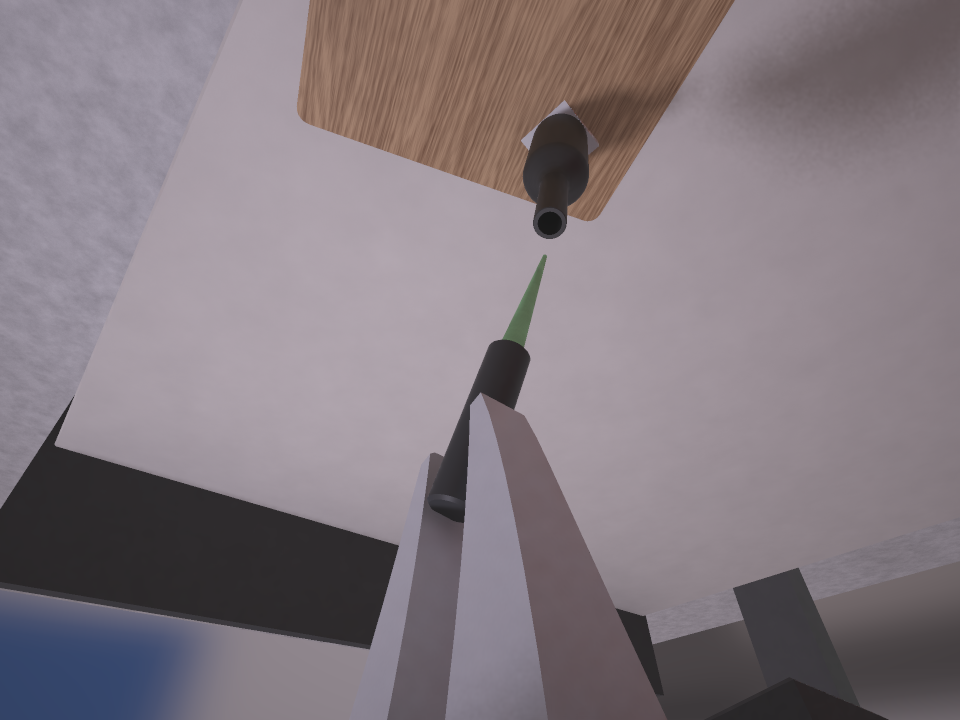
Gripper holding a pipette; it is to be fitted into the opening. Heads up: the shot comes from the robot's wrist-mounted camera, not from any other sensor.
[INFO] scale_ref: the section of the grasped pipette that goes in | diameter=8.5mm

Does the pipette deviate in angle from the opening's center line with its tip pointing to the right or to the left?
right
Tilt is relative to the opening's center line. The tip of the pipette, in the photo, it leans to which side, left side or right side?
right
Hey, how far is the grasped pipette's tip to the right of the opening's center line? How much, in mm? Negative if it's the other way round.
0
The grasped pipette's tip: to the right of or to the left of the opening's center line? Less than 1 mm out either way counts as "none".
none
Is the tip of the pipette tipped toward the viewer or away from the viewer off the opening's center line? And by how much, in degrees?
14° toward
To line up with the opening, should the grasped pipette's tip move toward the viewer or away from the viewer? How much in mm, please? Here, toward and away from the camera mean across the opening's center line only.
1 mm away
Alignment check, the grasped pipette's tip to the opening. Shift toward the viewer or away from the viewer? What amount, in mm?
1 mm away
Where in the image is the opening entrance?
(549, 223)
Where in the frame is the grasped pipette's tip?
(544, 256)
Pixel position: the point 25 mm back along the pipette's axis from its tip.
(529, 298)
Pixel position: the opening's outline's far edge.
(548, 234)
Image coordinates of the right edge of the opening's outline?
(561, 224)
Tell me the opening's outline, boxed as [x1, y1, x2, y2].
[537, 211, 562, 234]
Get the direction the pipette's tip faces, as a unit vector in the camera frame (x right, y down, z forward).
[0.30, -0.74, 0.60]
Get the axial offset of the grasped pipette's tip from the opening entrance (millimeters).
36
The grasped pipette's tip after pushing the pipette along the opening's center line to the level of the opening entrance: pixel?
(549, 221)
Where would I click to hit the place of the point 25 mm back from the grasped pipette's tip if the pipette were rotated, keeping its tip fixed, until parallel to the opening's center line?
(541, 285)
